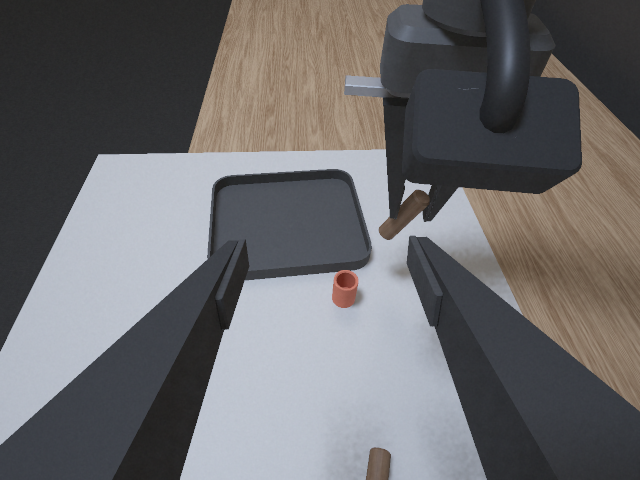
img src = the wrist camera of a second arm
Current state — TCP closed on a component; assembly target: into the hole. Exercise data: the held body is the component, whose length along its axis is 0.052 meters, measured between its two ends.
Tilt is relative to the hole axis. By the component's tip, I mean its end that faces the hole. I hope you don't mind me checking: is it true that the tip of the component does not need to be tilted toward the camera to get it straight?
No

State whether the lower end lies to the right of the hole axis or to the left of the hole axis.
right

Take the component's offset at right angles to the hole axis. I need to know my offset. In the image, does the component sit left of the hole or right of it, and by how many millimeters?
Right of it, 23.8 mm

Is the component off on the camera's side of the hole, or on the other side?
the other side

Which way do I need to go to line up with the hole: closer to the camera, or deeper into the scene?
Closer to the camera.

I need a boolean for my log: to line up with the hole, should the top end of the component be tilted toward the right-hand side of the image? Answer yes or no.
no

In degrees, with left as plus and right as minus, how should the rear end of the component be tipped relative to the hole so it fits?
+22°
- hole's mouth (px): (346, 279)
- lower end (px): (385, 233)
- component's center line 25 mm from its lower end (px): (402, 216)
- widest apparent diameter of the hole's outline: 19 px
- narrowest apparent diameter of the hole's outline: 16 px
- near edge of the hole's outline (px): (344, 287)
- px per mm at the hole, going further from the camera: 1.0
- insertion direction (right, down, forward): [-0.03, 0.64, 0.76]
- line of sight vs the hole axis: 34 degrees
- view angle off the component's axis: 46 degrees
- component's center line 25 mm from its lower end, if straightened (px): (390, 211)
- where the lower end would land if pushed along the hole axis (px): (378, 258)
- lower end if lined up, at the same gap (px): (350, 254)
